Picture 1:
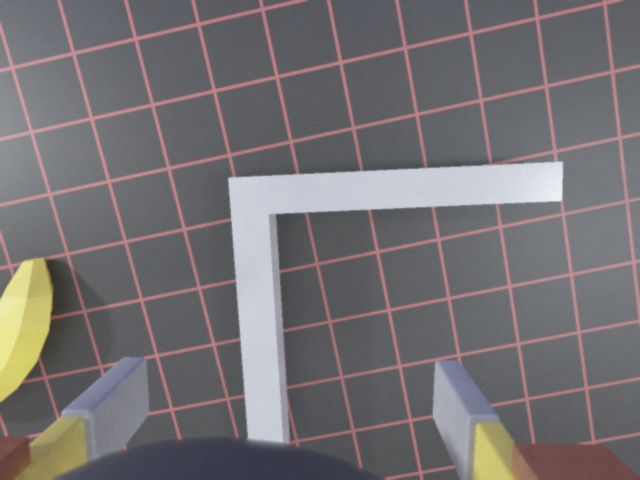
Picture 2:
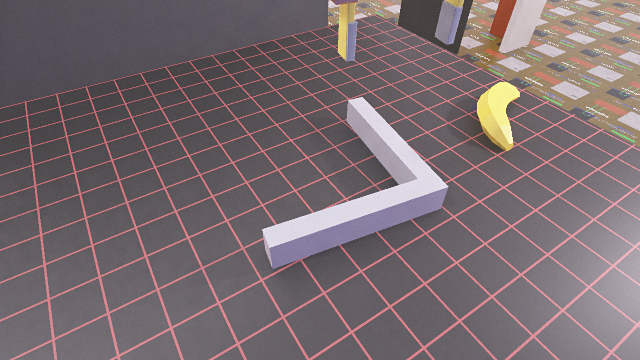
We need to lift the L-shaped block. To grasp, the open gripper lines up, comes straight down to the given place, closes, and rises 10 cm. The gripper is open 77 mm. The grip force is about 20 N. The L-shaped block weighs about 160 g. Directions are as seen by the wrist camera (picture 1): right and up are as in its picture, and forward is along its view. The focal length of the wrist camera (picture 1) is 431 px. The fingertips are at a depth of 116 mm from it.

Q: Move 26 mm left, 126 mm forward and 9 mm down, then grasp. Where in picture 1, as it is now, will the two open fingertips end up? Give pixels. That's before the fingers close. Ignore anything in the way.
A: [191, 326] and [328, 328]

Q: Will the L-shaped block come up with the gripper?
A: Yes.
